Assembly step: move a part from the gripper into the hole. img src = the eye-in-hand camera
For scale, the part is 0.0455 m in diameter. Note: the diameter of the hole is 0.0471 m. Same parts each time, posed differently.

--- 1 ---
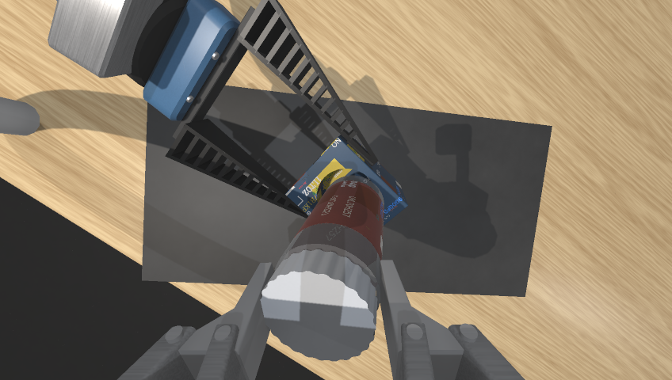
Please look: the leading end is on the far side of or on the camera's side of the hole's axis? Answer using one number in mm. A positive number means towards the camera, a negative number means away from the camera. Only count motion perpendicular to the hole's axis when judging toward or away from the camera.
-1
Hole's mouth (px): (346, 198)

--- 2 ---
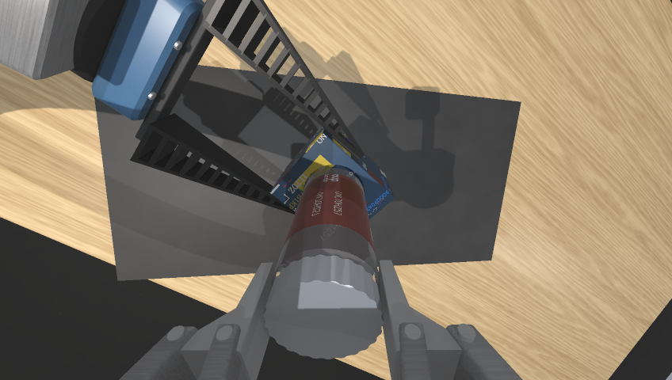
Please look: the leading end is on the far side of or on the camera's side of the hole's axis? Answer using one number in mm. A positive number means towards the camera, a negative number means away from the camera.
0
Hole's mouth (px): (334, 193)

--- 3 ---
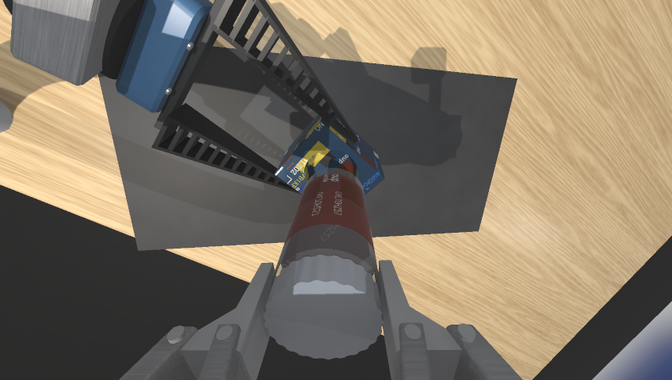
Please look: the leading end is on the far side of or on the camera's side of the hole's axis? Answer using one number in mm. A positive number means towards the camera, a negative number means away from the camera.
0
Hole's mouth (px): (331, 174)

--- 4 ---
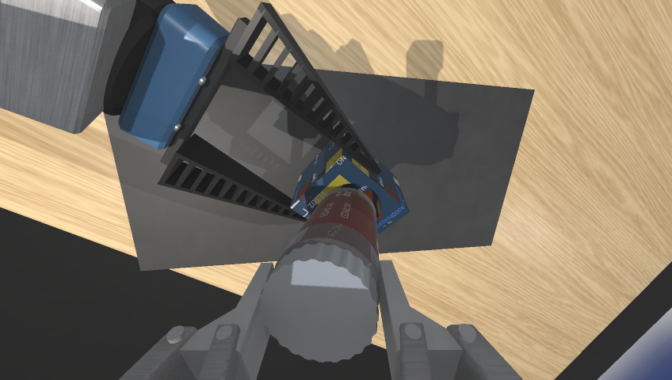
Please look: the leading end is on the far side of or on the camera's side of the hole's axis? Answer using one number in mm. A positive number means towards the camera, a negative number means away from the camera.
-1
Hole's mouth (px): (351, 208)

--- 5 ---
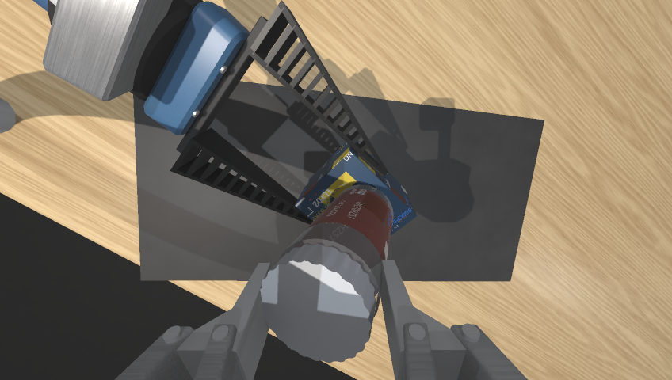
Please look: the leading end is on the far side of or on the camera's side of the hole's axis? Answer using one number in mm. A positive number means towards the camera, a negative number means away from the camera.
0
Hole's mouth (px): (356, 209)
